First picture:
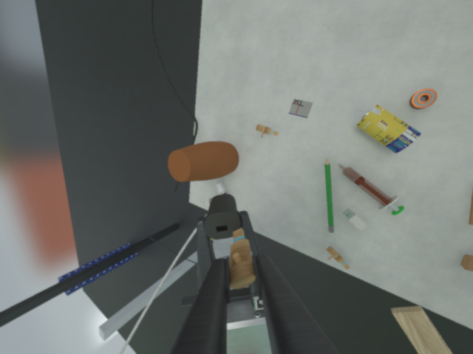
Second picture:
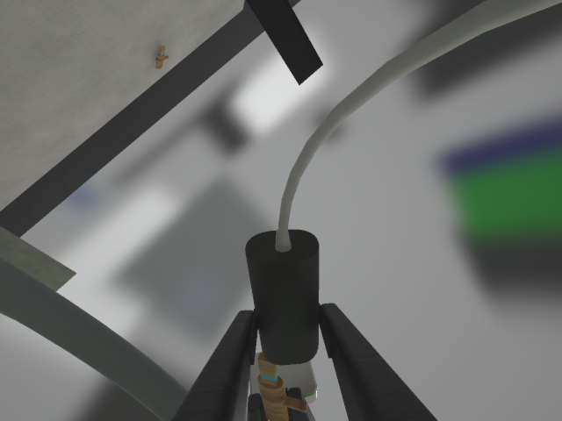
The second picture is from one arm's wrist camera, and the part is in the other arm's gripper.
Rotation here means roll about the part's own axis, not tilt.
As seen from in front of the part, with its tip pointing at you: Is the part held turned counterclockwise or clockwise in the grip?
clockwise

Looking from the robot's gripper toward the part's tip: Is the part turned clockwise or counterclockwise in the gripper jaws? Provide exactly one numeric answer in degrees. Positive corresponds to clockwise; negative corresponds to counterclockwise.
-21

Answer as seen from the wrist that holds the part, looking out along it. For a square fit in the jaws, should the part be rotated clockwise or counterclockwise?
clockwise
